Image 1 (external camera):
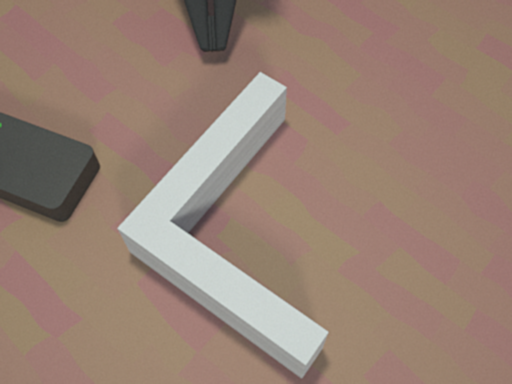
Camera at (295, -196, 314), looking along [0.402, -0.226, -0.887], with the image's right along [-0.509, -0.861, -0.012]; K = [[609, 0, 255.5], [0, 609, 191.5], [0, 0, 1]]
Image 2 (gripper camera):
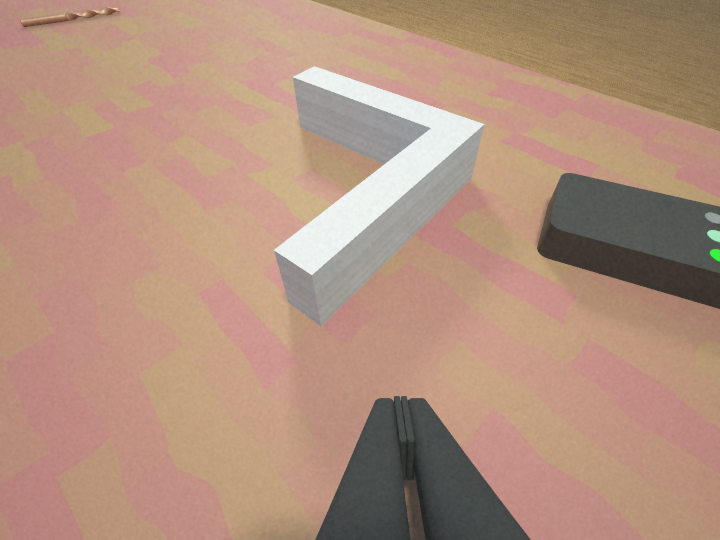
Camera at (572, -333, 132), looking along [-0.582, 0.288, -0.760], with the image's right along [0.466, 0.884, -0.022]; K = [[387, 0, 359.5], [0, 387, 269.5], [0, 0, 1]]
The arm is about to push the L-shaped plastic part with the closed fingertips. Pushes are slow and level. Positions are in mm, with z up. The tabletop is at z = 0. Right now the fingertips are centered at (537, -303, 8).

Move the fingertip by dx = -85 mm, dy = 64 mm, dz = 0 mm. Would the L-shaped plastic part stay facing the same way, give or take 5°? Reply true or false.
true

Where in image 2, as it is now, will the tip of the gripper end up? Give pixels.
(419, 200)

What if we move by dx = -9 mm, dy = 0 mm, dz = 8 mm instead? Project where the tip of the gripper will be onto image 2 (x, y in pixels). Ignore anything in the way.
(386, 377)
